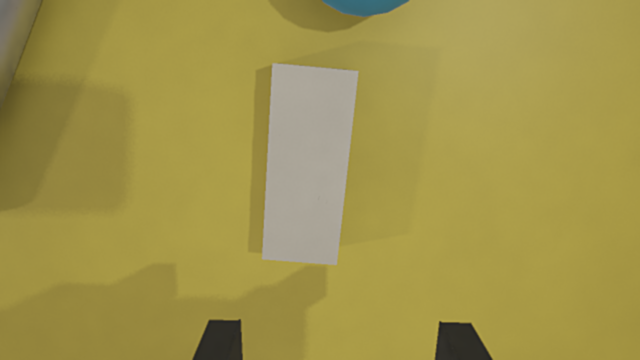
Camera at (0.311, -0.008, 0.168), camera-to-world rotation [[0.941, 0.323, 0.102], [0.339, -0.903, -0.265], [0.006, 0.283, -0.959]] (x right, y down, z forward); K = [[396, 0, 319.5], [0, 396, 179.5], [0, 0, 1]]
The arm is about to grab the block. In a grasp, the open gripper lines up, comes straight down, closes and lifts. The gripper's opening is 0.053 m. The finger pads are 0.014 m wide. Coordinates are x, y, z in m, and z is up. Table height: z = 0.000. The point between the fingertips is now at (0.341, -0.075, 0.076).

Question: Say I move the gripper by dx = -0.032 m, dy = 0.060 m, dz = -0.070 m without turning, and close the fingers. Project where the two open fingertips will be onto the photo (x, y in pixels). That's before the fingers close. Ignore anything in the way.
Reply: (239, 77) and (373, 79)

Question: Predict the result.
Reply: It's held firmly, and lifts cleanly.

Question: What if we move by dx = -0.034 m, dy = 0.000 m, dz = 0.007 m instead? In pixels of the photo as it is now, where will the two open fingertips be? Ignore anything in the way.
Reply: (103, 320) and (318, 322)

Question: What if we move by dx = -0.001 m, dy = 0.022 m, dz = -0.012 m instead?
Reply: (269, 250) and (453, 252)
